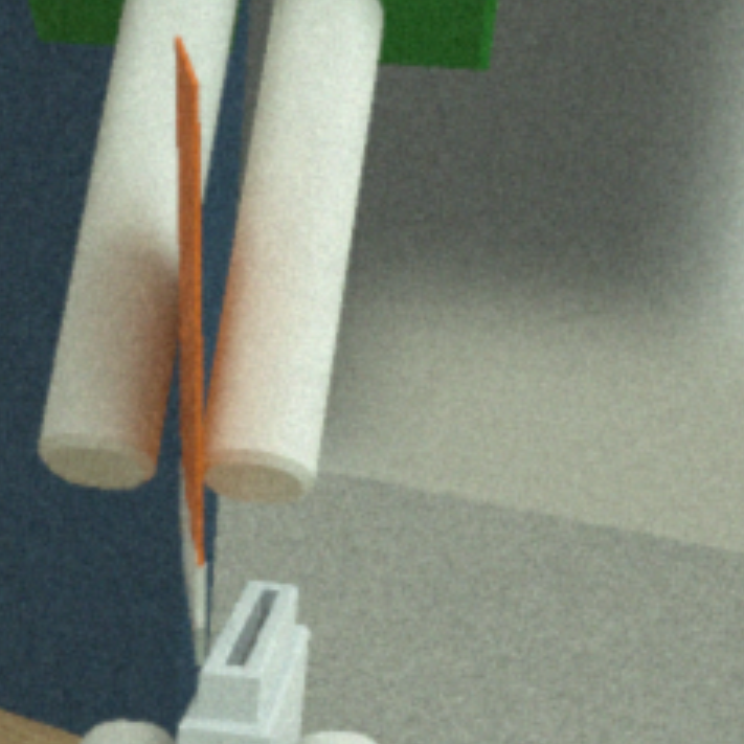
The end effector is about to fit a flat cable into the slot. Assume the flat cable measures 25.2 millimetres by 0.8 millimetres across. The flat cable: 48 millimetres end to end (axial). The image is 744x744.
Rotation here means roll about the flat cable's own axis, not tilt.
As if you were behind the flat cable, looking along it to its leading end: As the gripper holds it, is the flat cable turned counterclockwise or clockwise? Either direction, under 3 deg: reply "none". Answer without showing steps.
Counterclockwise

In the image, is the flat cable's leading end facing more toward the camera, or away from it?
Away

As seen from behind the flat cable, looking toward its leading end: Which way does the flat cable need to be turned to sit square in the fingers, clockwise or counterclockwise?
Clockwise

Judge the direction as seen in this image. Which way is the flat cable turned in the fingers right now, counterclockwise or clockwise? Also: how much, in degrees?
Counterclockwise, 14 deg
